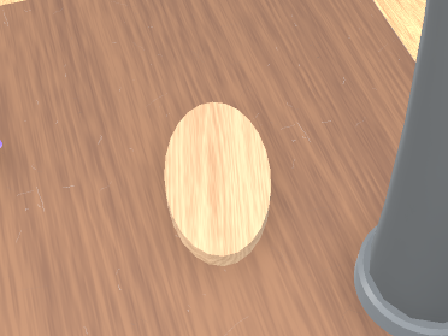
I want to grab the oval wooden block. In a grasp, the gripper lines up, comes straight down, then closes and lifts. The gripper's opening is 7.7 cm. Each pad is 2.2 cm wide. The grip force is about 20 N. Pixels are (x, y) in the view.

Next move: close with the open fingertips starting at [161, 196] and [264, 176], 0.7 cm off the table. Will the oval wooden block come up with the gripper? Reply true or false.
false
